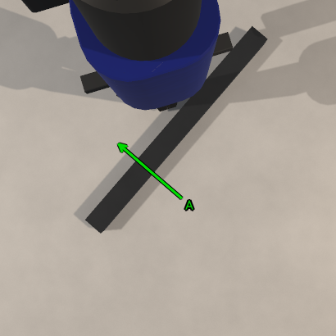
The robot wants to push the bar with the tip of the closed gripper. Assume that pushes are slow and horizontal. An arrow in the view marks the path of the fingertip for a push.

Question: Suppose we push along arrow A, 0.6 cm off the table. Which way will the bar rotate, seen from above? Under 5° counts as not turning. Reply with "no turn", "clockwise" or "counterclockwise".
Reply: clockwise
